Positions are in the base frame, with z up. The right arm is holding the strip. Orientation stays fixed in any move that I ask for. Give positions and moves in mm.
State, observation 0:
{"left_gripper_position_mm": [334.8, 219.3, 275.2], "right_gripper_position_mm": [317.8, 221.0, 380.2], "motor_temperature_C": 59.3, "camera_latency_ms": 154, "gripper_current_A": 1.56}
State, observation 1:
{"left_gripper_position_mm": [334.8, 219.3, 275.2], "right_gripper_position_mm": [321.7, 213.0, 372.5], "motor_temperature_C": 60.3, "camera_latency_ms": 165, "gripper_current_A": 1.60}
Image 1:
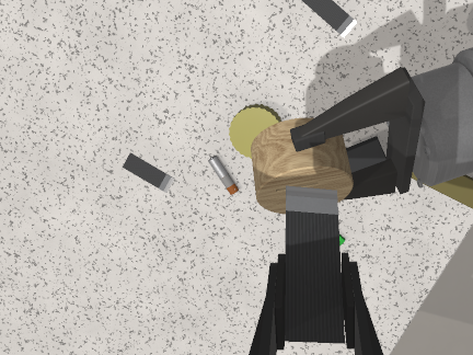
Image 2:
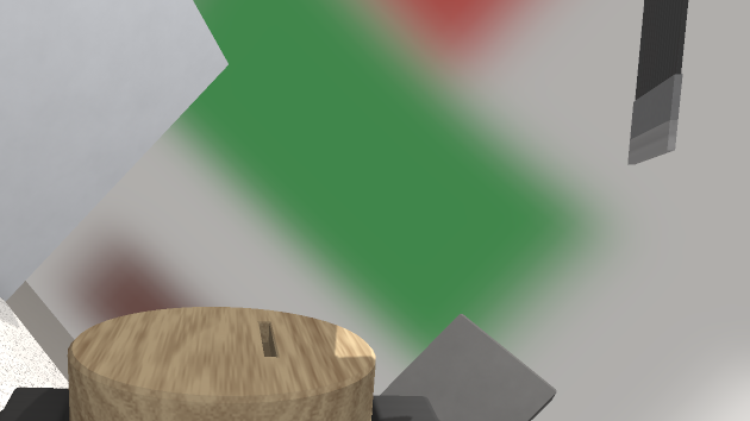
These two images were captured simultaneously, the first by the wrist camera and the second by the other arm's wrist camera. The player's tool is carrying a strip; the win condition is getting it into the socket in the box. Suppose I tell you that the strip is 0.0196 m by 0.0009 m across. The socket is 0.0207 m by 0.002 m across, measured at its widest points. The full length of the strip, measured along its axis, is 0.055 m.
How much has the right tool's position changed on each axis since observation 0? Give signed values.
[3.9, -8.0, -7.7]

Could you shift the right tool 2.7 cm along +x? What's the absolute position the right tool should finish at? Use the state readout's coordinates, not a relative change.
[348.7, 213.0, 372.5]
